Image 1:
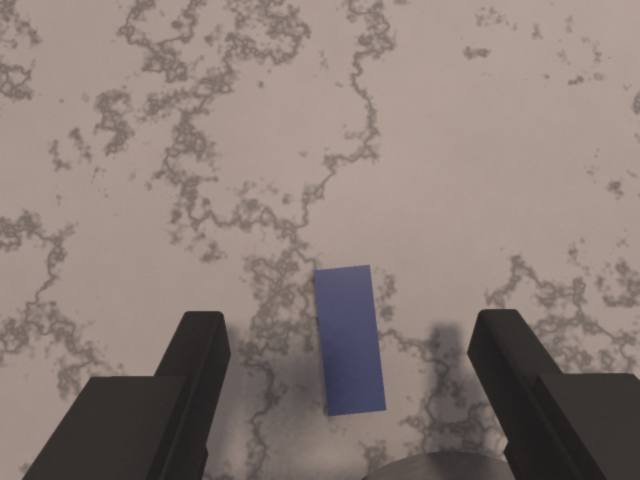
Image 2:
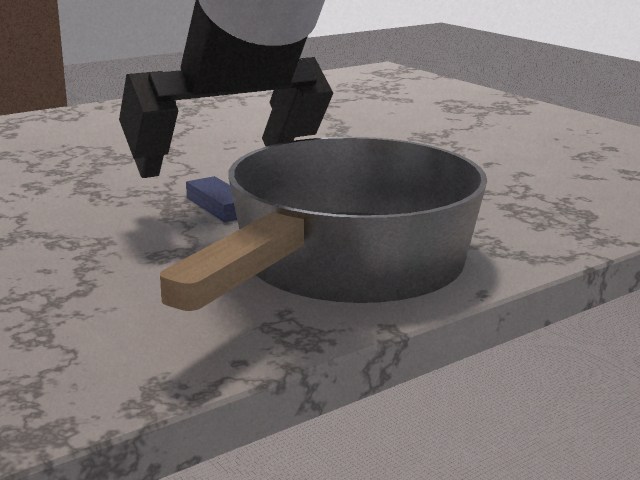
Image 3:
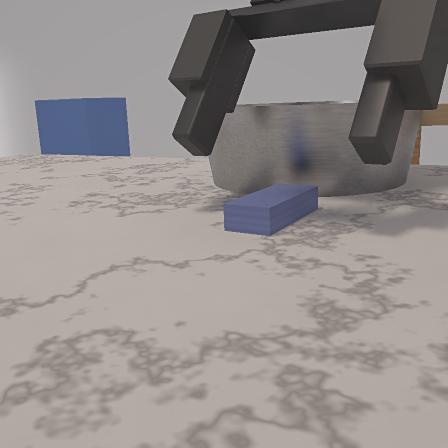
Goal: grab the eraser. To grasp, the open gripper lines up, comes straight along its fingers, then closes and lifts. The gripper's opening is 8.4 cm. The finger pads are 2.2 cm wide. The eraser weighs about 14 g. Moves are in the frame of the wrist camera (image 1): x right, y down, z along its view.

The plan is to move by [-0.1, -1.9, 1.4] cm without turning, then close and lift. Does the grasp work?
No
